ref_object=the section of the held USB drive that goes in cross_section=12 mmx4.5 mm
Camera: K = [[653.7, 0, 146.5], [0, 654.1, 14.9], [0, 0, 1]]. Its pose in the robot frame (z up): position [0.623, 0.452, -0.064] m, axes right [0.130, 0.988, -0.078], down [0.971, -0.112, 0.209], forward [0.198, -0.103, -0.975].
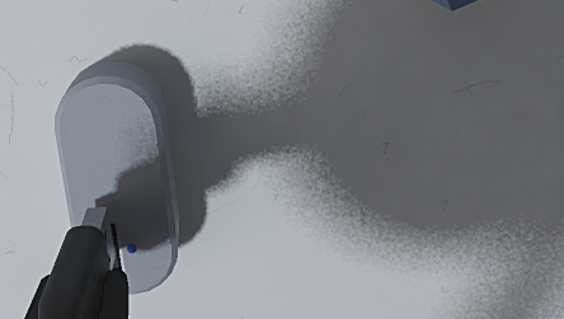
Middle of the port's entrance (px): [108, 250]
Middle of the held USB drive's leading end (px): [101, 232]
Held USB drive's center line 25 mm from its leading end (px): [76, 313]
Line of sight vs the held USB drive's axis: 34°
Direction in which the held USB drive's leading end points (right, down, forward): [0.10, -0.24, 0.97]
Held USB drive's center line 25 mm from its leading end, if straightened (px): [80, 309]
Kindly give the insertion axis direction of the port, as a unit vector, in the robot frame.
[0.00, 0.00, -1.00]
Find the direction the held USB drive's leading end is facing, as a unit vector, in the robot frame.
[-0.03, 0.03, -1.00]
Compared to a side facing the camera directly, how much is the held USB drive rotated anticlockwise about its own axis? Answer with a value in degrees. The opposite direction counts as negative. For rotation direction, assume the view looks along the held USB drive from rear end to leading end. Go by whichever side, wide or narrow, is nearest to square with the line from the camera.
23
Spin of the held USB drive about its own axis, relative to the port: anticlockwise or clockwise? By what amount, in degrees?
0°
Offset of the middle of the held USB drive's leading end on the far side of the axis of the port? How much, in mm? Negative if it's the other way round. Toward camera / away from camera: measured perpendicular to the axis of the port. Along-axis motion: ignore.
-4.9
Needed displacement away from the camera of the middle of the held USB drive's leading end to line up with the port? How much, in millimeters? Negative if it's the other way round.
4.9
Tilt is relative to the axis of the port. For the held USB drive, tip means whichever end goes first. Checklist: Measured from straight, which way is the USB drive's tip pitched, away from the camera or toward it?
The tip is pitched 2° toward the camera.
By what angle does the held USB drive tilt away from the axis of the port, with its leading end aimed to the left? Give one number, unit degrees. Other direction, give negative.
-1
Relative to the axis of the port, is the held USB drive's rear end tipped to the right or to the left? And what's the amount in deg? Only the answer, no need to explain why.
Left, 1°
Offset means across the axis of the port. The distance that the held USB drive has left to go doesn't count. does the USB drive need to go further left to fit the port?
no
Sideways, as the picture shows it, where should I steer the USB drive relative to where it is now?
Further right
